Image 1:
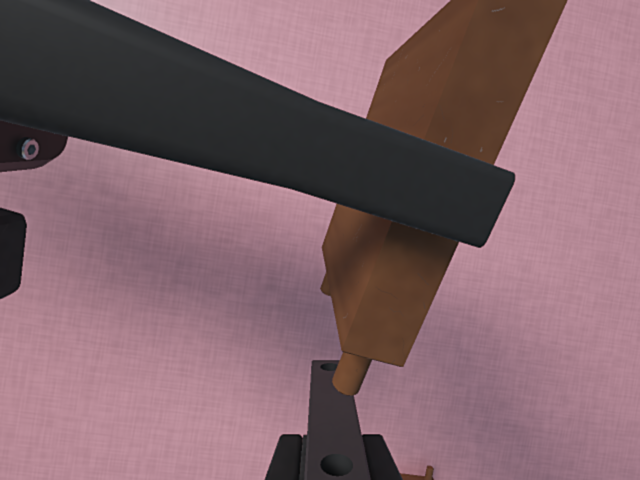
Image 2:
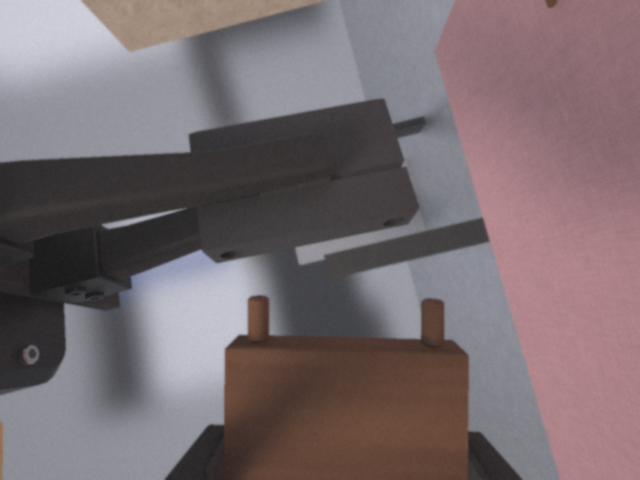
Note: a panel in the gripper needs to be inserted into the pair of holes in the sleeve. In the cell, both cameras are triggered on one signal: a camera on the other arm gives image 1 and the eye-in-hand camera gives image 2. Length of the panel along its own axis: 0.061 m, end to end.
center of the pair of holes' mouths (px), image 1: (332, 403)
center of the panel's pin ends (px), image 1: (334, 329)
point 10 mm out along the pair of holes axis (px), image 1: (332, 356)
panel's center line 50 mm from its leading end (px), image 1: (421, 97)
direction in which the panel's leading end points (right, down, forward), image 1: [-0.31, 0.92, 0.25]
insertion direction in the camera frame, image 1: [0.00, 1.00, 0.05]
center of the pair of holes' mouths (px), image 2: (313, 238)
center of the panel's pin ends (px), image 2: (344, 298)
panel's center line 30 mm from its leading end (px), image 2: (343, 435)
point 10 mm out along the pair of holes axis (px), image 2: (322, 280)
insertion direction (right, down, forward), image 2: [-0.21, -0.93, 0.29]
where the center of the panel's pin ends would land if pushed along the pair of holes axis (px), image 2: (329, 235)
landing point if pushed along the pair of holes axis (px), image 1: (334, 394)
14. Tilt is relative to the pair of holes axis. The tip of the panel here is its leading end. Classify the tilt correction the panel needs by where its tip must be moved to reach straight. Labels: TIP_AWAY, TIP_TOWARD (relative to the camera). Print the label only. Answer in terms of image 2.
TIP_AWAY
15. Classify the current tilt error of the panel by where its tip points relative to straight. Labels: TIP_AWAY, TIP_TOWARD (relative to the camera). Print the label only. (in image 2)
TIP_TOWARD
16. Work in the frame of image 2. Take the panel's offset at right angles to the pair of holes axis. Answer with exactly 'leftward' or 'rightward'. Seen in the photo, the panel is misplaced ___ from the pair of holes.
rightward
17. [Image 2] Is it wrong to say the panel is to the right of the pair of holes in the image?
No
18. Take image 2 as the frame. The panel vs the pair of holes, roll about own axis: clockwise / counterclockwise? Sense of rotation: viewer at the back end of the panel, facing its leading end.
counterclockwise
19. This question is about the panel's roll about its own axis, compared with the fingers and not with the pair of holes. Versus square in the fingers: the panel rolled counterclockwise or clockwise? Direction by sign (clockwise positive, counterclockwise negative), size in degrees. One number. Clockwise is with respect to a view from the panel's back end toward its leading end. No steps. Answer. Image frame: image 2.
-1
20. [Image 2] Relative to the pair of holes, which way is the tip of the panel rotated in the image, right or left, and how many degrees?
Right, 13 degrees
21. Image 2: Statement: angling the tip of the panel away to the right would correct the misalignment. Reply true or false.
false
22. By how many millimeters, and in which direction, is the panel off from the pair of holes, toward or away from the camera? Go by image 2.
0.8 mm away from the camera
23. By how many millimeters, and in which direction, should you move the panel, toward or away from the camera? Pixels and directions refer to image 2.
0.8 mm toward the camera
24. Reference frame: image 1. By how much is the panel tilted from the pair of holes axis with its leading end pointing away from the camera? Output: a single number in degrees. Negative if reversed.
+12
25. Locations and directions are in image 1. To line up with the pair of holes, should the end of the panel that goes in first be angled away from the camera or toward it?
toward
